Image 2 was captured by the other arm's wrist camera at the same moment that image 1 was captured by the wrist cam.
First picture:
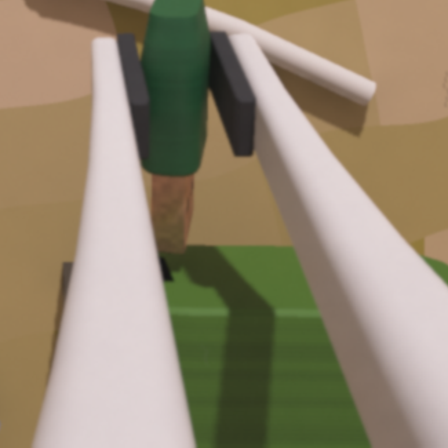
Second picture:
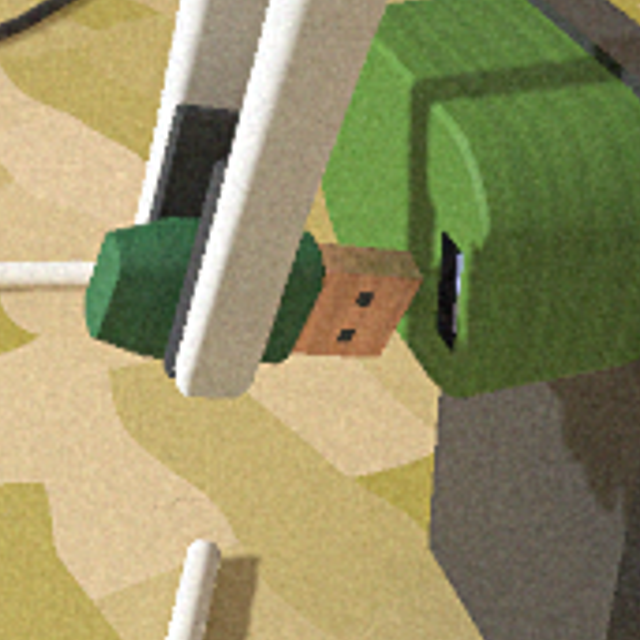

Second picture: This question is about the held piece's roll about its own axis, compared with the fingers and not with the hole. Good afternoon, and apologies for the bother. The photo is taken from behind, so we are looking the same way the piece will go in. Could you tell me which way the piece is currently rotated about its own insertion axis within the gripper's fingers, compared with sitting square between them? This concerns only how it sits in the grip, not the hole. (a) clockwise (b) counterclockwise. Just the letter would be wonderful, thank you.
a
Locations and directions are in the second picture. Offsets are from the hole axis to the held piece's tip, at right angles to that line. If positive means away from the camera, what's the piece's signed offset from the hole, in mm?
+4 mm
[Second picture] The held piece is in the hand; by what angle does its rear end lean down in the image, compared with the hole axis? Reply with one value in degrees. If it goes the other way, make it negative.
-13
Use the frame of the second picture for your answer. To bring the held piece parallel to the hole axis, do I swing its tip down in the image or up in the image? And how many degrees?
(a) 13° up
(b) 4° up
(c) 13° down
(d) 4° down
a
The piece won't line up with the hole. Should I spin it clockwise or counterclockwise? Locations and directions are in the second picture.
Spin it 13° counterclockwise.
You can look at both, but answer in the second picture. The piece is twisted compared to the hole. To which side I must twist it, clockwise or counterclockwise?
Counterclockwise
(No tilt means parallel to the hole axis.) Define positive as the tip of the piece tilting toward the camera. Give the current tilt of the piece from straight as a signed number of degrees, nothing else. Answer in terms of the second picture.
-12
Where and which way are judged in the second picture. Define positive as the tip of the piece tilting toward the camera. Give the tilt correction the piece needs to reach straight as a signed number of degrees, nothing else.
12
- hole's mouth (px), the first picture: (150, 268)
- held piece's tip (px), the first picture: (172, 230)
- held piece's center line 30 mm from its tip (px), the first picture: (176, 26)
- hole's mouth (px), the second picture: (448, 293)
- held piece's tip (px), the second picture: (395, 305)
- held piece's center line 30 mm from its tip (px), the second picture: (132, 287)
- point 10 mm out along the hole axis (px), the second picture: (359, 309)
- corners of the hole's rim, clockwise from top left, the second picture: (442, 227), (462, 252), (454, 356), (435, 330)
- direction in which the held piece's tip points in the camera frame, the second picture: [0.90, 0.00, 0.44]
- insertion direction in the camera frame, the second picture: [0.95, -0.21, 0.24]
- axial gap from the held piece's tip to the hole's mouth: 5 mm
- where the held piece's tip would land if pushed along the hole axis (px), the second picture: (435, 298)
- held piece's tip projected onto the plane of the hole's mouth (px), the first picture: (172, 263)
